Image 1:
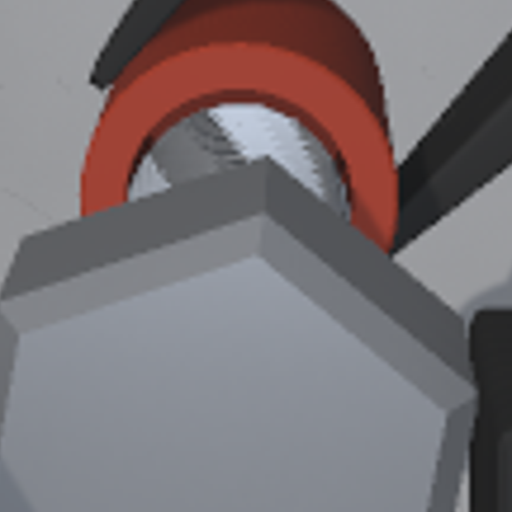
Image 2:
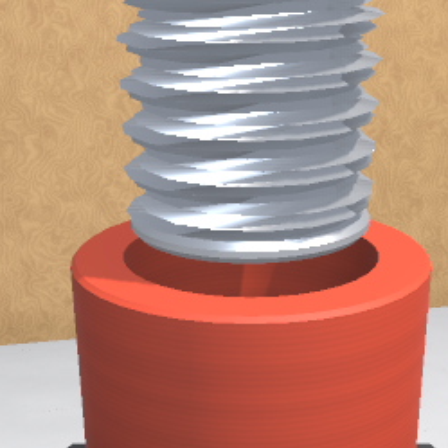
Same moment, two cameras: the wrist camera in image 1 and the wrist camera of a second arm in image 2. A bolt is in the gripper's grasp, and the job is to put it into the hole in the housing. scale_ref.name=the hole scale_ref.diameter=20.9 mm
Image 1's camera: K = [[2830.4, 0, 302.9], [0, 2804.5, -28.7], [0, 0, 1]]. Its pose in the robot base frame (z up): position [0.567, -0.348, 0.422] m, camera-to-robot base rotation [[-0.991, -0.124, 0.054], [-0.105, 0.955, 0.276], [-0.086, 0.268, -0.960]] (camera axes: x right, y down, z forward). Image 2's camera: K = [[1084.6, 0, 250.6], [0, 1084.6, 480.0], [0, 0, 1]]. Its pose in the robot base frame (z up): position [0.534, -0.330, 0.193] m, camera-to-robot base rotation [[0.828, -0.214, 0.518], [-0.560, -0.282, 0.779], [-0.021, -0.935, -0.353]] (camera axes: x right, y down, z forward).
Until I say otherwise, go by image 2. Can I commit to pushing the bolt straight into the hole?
Yes. It's lined up and straight, so push it straight in.

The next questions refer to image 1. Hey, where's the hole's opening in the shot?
[239, 200]

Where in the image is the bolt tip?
[238, 205]

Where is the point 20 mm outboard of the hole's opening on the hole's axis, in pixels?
[233, 251]

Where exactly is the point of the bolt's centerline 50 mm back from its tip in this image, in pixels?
[224, 357]

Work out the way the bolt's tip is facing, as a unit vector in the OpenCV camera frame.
[0.00, -0.14, 0.99]

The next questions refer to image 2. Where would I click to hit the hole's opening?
[251, 252]

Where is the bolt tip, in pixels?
[250, 227]

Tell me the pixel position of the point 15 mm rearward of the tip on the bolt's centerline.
[249, 28]

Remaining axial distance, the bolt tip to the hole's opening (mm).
2 mm

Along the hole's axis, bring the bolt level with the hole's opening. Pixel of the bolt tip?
[250, 252]

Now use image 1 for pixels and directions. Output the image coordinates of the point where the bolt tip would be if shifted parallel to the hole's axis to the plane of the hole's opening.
[239, 200]
